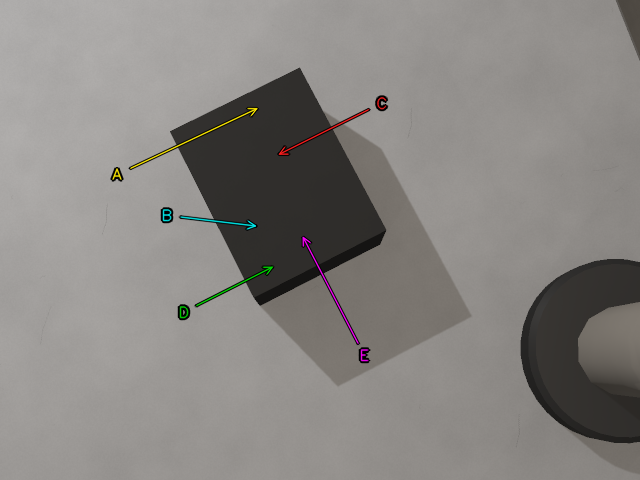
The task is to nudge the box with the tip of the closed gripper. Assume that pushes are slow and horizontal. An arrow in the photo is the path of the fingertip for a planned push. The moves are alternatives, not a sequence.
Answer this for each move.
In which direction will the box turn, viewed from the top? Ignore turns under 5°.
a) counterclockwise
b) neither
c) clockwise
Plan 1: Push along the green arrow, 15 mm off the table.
a
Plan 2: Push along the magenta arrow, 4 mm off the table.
b
